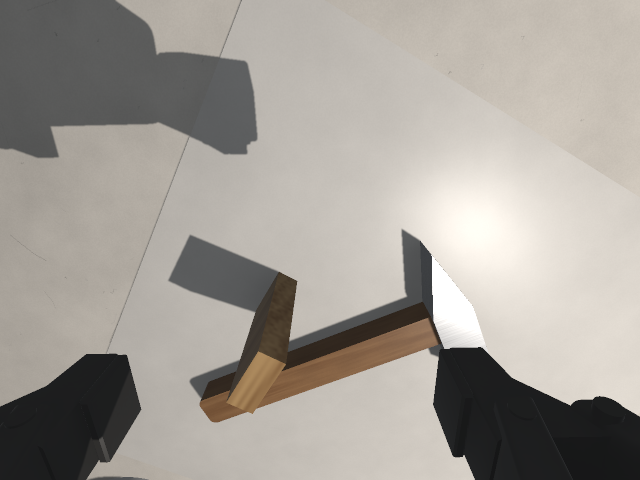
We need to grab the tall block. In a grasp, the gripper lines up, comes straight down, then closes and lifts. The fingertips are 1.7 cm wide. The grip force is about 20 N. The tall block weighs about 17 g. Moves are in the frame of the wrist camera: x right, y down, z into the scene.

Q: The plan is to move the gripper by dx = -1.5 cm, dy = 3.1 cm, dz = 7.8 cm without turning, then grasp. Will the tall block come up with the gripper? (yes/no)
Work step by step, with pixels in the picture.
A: Open fingertips: [191, 381] and [347, 378]
Their height above the table: 6.0 cm
Way in: clear.
The fingers overlap it by 1.4 cm from their tips.
Width at the pads: 2.0 cm
Once gripped, the pads press on it head-on.
Weight: about 17 g
Center of mass: [267, 331], 1.0 cm horizontally from the middle of where it's gripped
The pads can hold that.
Answer: yes

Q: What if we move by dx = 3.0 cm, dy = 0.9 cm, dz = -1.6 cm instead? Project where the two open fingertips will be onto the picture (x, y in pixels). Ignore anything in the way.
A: [242, 457] and [613, 452]

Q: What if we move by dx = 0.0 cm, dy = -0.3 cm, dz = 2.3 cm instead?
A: [175, 341] and [410, 337]

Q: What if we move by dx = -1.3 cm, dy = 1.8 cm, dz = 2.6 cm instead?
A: [139, 406] and [368, 402]
